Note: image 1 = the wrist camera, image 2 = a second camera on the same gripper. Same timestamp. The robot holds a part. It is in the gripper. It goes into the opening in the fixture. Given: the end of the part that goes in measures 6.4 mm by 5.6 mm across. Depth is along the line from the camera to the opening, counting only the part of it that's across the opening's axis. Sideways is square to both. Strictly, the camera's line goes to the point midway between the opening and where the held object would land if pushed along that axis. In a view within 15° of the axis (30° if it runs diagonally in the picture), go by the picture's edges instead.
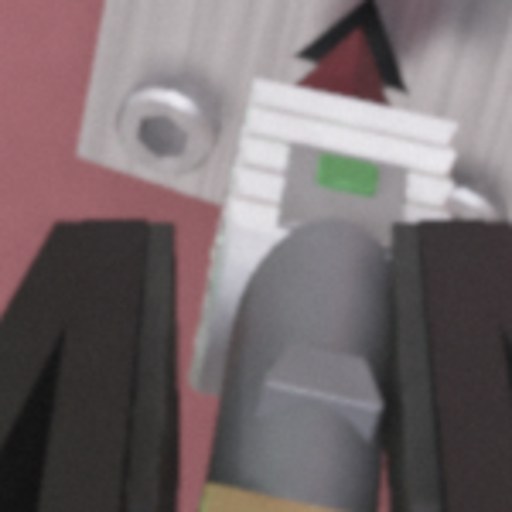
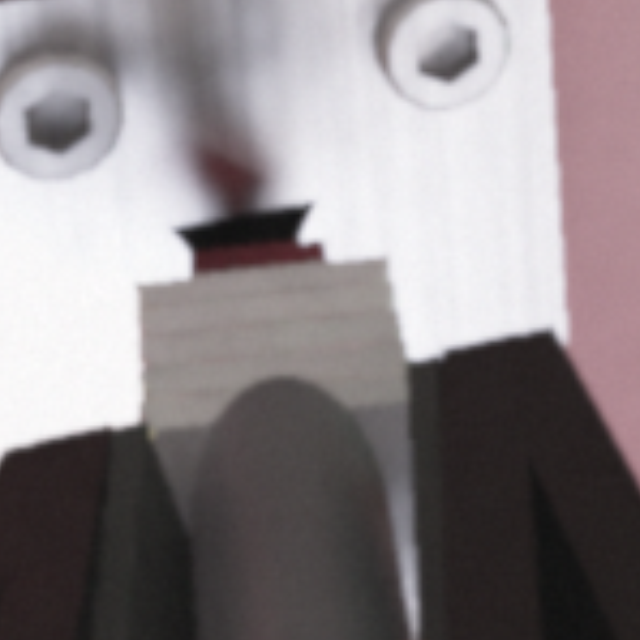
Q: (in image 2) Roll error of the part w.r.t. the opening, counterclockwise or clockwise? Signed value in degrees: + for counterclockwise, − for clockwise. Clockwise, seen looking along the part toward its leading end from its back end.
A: 0

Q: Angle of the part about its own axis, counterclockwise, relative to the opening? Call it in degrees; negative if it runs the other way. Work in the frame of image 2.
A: 0

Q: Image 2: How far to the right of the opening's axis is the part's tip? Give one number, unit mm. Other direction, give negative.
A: 0.0

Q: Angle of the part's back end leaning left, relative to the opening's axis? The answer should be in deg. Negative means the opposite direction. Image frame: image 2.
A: 9
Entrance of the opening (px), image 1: (357, 48)
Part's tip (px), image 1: (347, 74)
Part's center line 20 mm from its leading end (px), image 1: (315, 314)
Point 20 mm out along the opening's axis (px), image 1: (267, 265)
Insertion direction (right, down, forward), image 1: [0.26, -0.46, 0.85]
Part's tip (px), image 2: (259, 278)
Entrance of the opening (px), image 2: (247, 252)
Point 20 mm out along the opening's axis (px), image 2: (351, 472)
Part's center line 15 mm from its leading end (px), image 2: (281, 453)
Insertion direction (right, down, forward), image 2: [-0.24, -0.32, 0.92]
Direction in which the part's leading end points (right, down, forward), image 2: [-0.08, -0.35, 0.93]
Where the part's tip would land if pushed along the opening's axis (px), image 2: (247, 252)
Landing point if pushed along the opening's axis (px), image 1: (358, 49)
